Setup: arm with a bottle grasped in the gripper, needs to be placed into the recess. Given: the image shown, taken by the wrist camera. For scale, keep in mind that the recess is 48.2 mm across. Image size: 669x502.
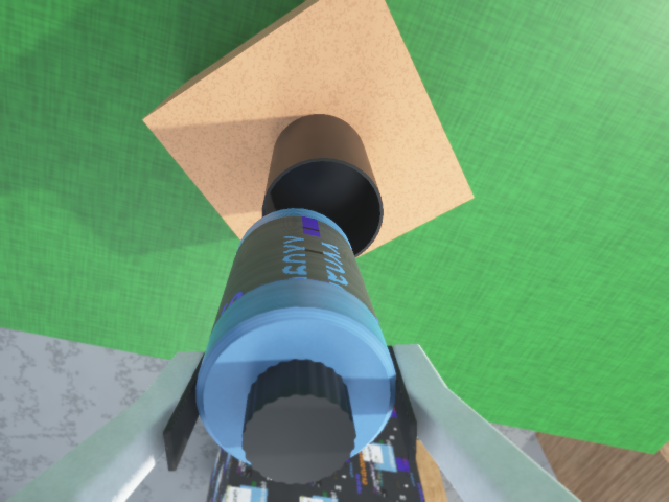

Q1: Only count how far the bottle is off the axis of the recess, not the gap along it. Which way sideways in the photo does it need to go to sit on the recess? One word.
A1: right

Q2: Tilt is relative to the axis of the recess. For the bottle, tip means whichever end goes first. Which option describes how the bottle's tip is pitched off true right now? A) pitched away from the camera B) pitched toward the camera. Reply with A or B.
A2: A

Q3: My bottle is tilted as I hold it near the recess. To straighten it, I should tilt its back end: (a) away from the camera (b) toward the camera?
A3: a

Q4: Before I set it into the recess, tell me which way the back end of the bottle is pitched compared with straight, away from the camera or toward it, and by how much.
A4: Toward the camera by 11°

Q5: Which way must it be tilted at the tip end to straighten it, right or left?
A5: right

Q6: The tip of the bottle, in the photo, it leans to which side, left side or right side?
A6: left

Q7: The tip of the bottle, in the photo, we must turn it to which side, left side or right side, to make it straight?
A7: right

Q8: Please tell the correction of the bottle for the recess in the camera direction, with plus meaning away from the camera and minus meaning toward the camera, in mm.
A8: -12 mm
